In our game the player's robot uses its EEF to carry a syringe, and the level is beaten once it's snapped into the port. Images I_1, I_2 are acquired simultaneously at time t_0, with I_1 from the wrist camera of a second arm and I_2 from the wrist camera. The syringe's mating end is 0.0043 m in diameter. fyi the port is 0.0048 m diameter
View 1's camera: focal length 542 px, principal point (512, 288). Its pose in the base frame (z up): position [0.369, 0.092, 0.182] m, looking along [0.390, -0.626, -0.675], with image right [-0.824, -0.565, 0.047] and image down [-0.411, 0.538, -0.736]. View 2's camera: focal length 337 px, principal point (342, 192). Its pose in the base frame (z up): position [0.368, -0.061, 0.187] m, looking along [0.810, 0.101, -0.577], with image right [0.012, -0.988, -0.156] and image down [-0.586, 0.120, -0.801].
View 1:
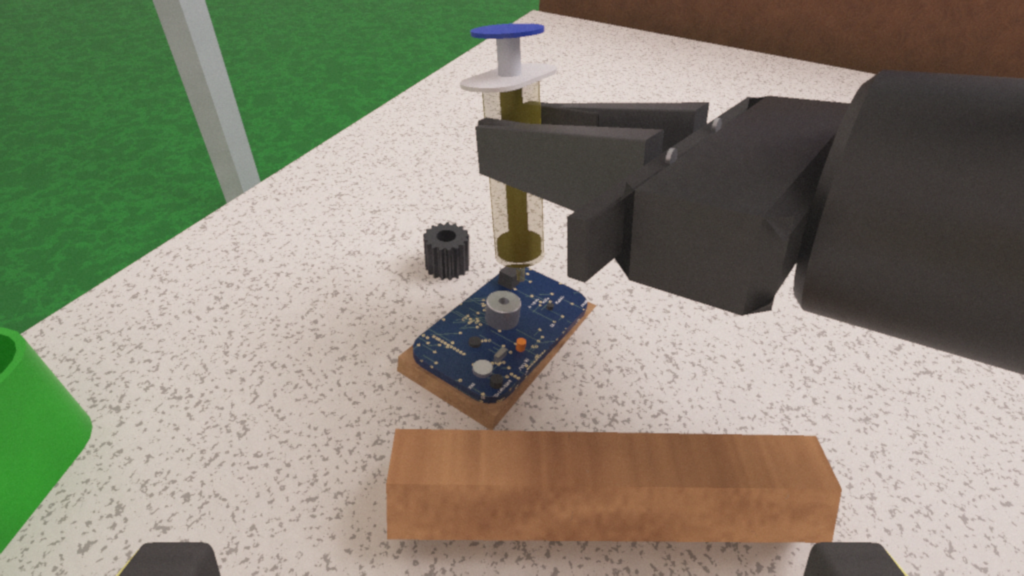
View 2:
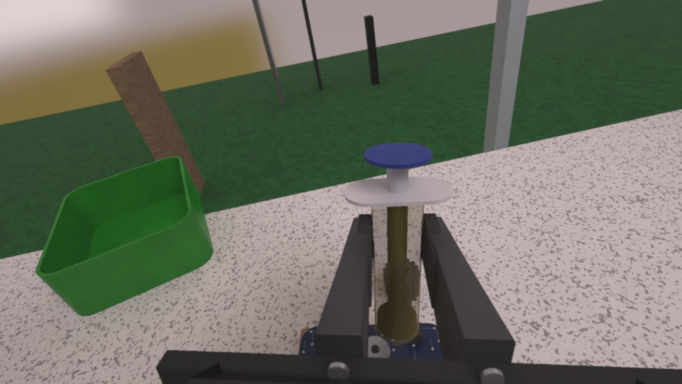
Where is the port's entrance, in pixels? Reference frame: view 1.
(503, 301)
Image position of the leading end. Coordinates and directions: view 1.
(521, 279)
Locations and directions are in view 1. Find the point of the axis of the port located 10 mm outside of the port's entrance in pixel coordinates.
(506, 283)
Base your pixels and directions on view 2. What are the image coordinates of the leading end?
(396, 344)
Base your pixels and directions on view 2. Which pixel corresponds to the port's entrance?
(375, 349)
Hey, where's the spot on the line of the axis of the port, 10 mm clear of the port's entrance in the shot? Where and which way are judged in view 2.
(374, 338)
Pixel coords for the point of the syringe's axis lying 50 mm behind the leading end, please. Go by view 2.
(397, 263)
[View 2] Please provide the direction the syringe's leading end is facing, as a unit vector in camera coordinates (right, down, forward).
[0.06, 0.90, 0.43]
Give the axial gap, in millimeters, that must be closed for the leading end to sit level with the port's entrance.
6.0 mm
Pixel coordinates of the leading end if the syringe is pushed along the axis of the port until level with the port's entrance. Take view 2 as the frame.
(396, 350)
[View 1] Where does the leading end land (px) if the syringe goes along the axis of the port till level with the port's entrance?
(519, 290)
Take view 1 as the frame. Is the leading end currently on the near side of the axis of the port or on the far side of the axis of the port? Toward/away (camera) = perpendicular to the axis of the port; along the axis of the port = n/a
far side
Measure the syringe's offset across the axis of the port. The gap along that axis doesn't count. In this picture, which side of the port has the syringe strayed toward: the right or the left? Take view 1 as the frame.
It has strayed toward the right.
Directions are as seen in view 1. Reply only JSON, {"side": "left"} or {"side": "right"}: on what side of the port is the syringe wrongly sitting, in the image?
{"side": "right"}
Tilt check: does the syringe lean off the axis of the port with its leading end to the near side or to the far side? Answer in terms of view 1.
near side
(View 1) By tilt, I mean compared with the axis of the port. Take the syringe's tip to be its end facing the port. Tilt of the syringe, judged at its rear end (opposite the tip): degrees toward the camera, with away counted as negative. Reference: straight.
-5°
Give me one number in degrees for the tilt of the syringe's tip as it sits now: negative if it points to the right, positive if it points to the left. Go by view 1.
-9°
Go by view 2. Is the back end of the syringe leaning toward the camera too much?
No
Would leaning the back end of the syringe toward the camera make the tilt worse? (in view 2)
No
